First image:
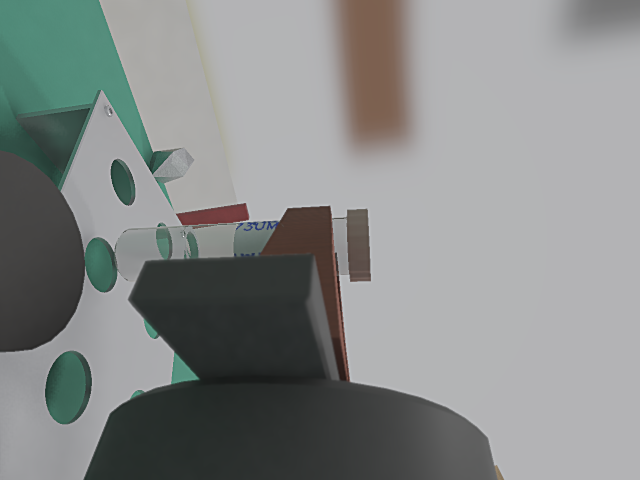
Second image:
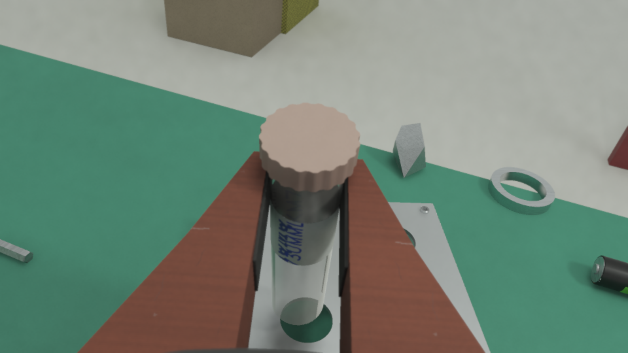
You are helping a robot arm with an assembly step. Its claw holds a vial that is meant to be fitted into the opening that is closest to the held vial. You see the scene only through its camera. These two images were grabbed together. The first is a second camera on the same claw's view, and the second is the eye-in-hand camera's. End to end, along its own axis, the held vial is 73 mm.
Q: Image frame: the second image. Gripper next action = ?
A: Swing the vial's rear end 10° away from the viewer, pivoting on its tip. Shift the vial 4 mm to the right and 2 mm away from the viewer. Then slide it straight in.
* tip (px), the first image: (130, 255)
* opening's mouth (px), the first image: (102, 264)
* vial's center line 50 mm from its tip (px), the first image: (289, 248)
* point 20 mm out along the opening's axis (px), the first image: (164, 254)
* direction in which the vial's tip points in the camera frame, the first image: [-0.99, 0.04, 0.12]
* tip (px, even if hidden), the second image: (297, 301)
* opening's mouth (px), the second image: (306, 319)
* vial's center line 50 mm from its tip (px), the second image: (304, 205)
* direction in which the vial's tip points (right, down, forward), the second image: [-0.06, 0.66, 0.75]
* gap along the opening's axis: 11 mm
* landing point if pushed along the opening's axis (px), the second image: (295, 321)
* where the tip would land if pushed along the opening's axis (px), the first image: (94, 260)
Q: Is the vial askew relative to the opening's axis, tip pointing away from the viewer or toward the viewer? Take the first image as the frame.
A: away
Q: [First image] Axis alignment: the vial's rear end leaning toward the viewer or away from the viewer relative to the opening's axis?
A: toward
